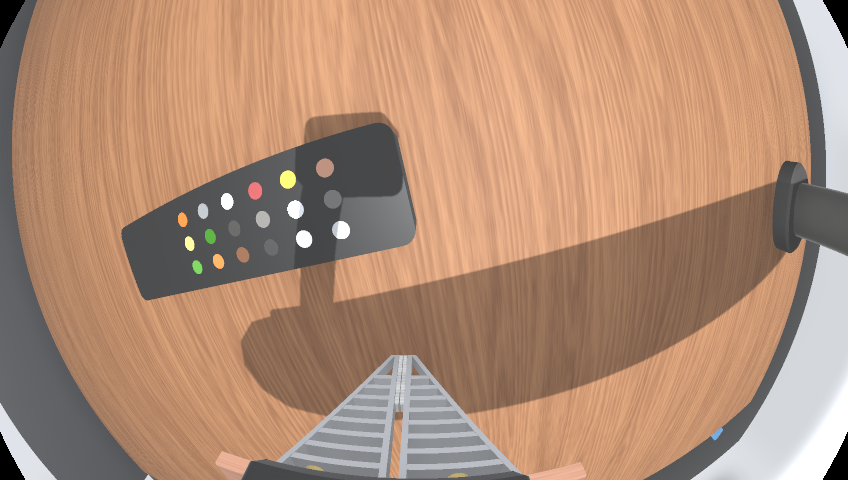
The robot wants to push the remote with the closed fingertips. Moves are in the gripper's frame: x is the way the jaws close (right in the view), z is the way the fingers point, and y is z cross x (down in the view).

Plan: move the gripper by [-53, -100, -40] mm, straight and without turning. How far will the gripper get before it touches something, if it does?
All the way
